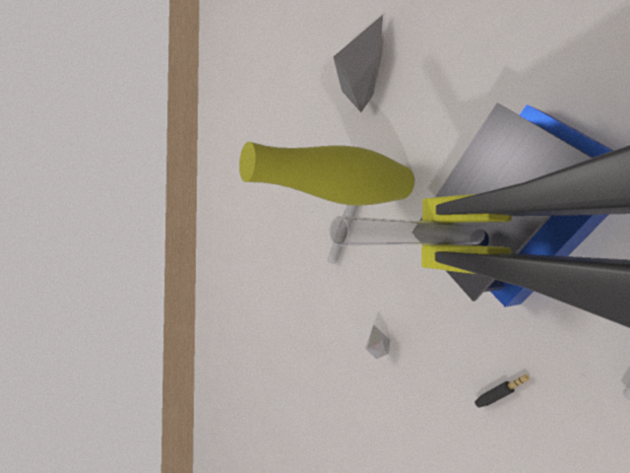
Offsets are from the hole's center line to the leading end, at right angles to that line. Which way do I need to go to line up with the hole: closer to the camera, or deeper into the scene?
Deeper into the scene.
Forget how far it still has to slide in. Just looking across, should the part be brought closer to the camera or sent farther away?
farther away
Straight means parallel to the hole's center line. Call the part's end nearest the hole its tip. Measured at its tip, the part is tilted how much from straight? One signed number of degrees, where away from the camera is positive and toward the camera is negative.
+5°
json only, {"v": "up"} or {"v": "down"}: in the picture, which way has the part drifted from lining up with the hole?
{"v": "up"}
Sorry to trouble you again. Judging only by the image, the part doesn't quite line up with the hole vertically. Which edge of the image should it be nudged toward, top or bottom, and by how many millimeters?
Bottom, 2.7 mm
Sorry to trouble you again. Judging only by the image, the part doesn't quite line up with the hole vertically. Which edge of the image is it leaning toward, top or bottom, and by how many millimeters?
Top, 2.7 mm
